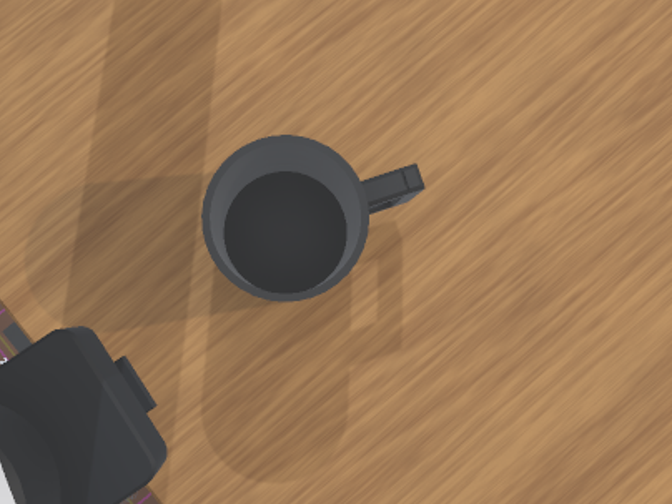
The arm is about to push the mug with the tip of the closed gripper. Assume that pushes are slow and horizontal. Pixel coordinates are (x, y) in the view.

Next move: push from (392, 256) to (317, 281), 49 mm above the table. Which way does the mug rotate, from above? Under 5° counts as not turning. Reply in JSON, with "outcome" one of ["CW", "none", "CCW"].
{"outcome": "CW"}

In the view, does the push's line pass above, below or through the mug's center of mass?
Below it

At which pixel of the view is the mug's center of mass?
(298, 222)

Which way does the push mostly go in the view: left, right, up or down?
left
